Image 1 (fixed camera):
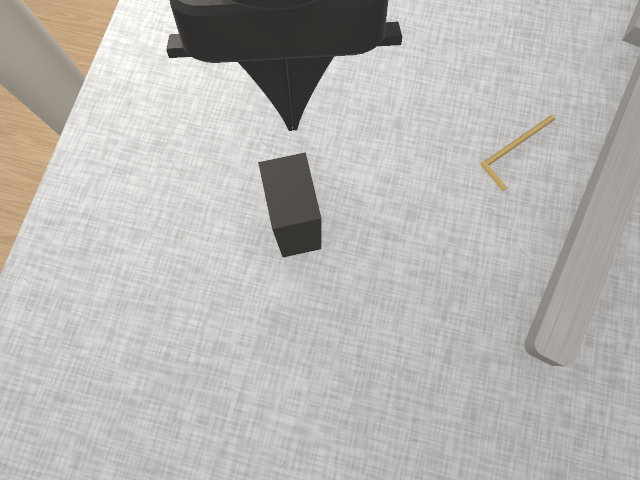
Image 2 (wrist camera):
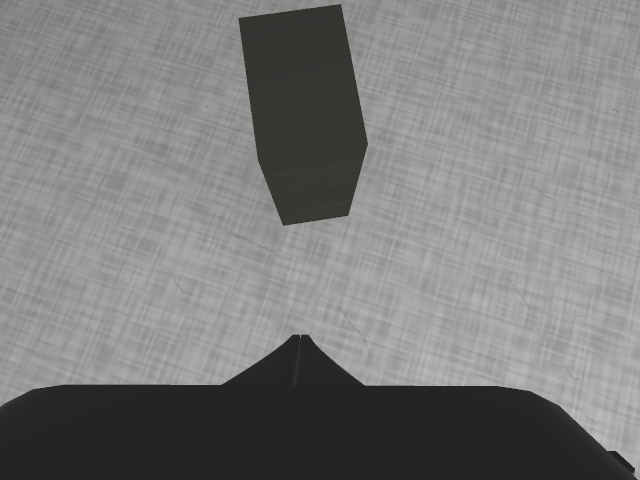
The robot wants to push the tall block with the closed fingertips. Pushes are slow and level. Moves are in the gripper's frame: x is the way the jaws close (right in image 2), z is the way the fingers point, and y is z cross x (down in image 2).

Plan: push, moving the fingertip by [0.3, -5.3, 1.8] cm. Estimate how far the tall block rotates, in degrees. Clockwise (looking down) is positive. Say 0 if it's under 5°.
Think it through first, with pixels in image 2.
The push goes from [300, 358] to [309, 200].
In image 2, it goes mostly up.
The center of mass is at [305, 139]. Projected to the push's height, it's at [307, 165].
The push's line passes through the center of mass.
Pushing up, through the center of mass, slides it with almost no turn.
Answer: 0
